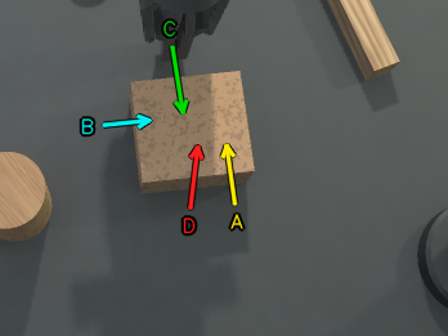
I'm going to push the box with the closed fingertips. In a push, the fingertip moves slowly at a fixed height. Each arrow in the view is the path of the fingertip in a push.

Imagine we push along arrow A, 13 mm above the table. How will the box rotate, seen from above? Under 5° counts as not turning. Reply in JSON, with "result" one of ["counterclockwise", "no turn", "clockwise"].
{"result": "counterclockwise"}
